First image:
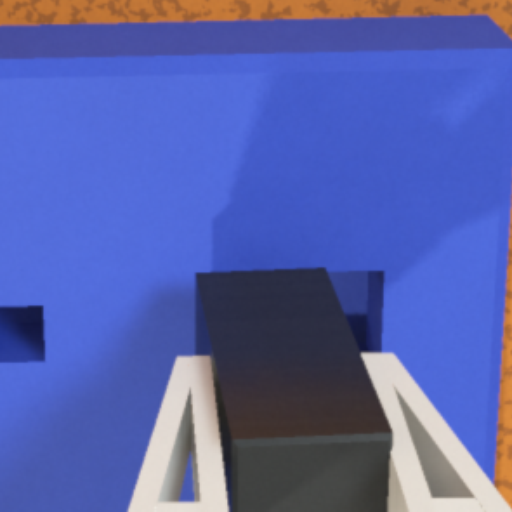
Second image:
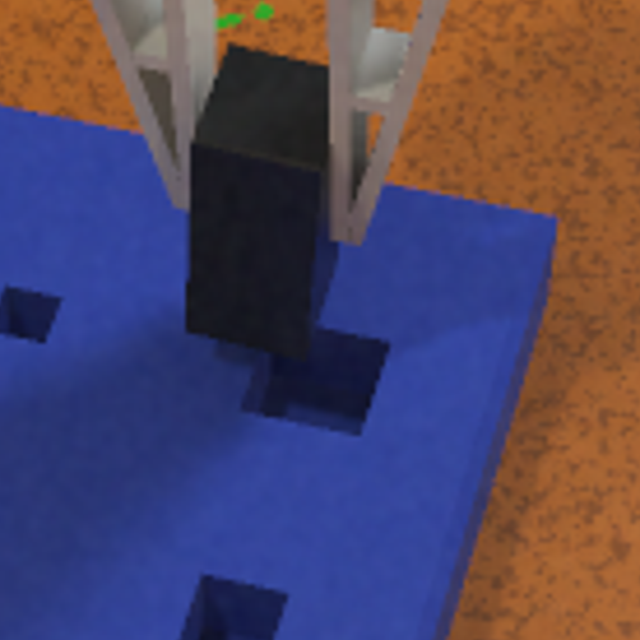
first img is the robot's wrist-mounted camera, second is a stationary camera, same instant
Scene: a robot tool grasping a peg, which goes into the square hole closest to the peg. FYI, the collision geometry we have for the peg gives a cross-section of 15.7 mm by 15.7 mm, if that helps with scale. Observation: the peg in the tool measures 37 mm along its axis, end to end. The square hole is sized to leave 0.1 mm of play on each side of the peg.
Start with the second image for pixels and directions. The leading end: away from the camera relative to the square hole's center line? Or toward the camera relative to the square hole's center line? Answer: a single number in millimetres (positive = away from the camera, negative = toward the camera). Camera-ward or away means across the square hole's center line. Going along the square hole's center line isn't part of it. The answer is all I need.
6.1

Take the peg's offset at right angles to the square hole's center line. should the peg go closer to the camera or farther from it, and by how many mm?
closer to the camera, 6.1 mm

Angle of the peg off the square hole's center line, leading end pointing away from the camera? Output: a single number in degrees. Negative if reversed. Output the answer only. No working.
3

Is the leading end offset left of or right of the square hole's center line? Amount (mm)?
Left, 7.1 mm

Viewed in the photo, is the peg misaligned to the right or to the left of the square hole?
Left

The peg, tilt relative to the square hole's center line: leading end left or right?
Left

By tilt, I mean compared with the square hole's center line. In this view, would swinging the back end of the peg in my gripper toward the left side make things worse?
No
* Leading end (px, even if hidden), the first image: (259, 326)
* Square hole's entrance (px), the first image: (319, 329)
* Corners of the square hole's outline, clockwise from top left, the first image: (257, 272), (384, 270), (380, 383), (256, 386)
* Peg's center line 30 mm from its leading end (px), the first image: (299, 466)
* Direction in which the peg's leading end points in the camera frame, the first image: [-0.04, -0.34, 0.94]
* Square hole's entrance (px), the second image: (315, 376)
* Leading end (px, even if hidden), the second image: (261, 300)
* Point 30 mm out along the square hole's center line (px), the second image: (321, 216)
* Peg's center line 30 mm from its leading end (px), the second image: (272, 144)
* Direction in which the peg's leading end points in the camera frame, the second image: [-0.01, 0.46, 0.89]
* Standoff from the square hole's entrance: 7.3 mm
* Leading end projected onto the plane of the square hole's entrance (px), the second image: (261, 338)
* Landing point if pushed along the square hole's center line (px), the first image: (253, 300)

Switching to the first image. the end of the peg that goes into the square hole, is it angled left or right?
left

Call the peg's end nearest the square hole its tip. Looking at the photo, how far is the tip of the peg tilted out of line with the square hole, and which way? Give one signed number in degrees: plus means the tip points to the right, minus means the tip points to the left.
-2°
